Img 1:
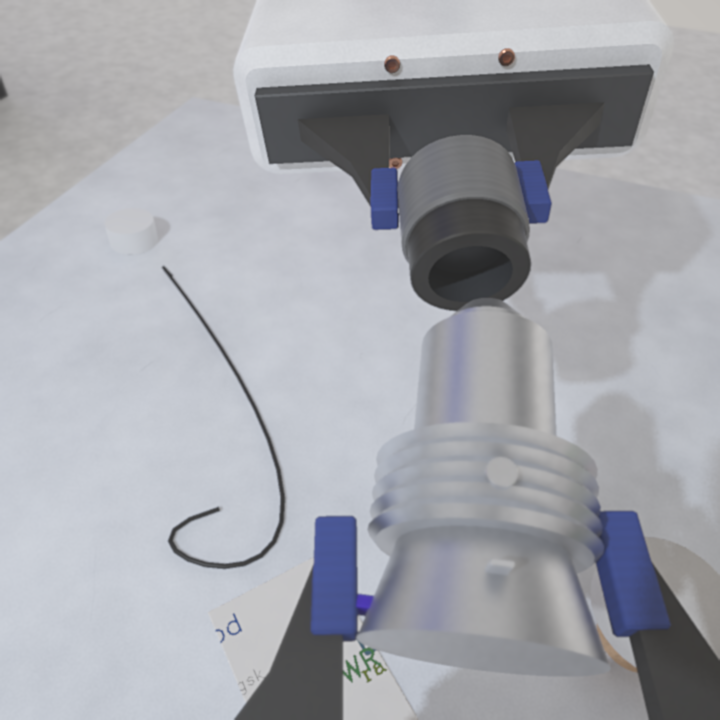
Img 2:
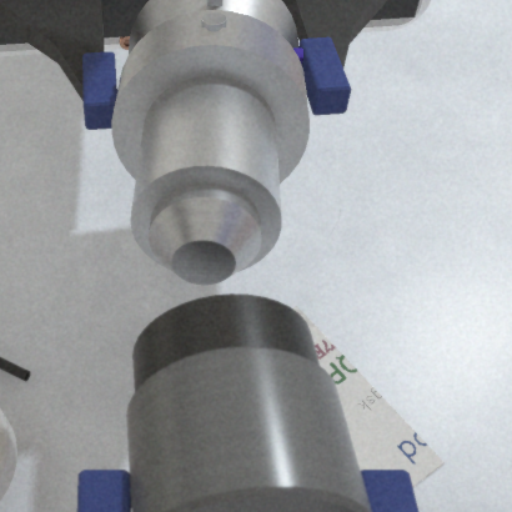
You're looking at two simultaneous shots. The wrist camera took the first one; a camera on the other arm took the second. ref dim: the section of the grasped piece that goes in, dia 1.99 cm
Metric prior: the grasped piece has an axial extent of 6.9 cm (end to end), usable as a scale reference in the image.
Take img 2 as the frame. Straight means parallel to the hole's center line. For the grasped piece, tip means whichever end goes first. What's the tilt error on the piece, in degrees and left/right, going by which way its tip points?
8° left

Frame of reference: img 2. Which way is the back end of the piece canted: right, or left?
It's canted right.

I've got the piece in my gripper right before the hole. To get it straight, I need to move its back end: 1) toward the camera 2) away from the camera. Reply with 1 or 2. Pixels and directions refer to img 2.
1

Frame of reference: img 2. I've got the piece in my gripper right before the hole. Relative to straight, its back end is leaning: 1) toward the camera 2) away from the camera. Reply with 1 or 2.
2

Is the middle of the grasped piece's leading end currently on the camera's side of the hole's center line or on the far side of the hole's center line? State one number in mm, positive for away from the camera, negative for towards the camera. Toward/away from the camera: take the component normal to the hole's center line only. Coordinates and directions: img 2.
-5
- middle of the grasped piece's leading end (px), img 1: (486, 313)
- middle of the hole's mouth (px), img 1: (470, 275)
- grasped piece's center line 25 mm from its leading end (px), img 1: (484, 413)
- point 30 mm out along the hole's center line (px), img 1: (486, 381)
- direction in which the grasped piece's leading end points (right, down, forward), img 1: [0.13, -0.84, 0.53]
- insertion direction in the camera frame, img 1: [-0.01, -0.83, 0.55]
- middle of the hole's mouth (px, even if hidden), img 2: (221, 350)
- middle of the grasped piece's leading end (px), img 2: (203, 263)
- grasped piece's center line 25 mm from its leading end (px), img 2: (207, 171)
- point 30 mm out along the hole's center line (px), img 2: (200, 224)
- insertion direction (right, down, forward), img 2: [0.03, 0.73, -0.68]
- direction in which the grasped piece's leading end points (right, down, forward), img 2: [-0.11, 0.72, -0.68]
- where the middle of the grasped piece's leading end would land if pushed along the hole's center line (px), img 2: (214, 333)
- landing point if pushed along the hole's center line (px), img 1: (478, 261)

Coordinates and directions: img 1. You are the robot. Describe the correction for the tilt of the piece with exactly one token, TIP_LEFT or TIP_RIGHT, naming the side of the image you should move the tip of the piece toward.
TIP_LEFT
